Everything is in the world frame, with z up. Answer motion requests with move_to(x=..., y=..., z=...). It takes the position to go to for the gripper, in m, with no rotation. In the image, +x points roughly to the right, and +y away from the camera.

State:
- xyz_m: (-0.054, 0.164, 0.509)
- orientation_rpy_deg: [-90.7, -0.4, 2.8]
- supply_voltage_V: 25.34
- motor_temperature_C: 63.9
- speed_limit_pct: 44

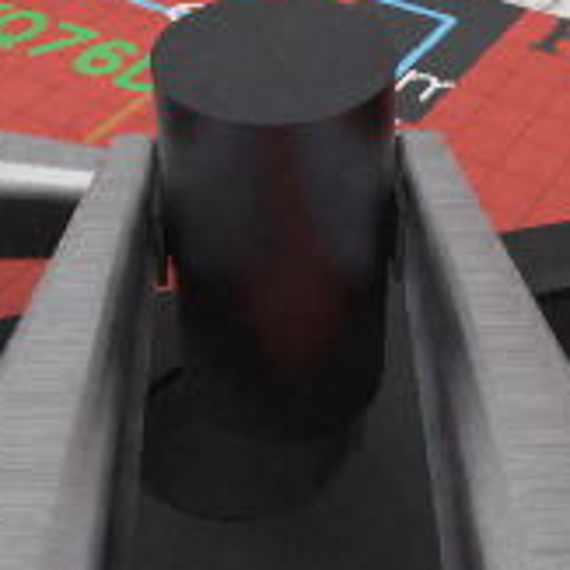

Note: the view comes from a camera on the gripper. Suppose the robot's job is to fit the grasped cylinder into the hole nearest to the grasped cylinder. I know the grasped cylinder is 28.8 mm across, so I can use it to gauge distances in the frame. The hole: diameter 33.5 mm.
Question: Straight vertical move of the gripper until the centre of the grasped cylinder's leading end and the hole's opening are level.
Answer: move_to(x=-0.054, y=0.164, z=0.498)
